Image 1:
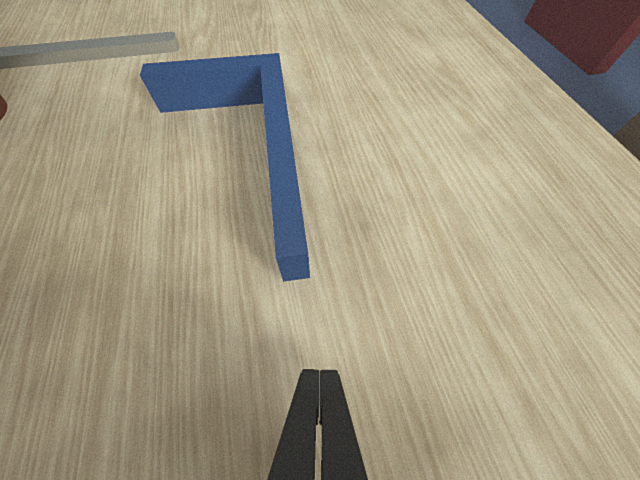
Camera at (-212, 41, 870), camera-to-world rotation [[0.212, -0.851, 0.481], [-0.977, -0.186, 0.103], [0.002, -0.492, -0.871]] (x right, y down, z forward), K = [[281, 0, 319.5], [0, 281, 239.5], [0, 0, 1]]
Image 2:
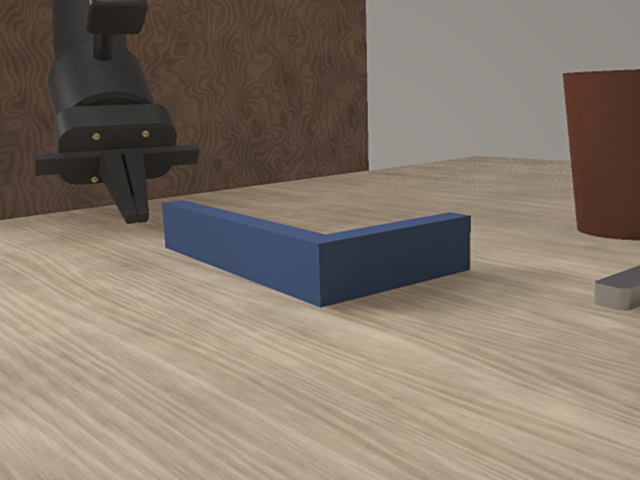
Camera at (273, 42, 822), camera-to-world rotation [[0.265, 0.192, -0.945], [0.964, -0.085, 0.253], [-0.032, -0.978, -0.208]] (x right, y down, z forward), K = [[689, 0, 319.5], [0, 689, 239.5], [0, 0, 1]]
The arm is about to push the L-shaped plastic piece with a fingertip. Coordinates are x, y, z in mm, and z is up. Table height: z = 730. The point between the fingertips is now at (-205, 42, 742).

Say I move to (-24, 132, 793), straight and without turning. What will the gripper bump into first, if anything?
The L-shaped plastic piece

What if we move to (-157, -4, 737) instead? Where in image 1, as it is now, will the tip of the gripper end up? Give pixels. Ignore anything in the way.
(432, 293)

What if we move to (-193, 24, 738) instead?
(366, 357)

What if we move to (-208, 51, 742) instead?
(296, 379)
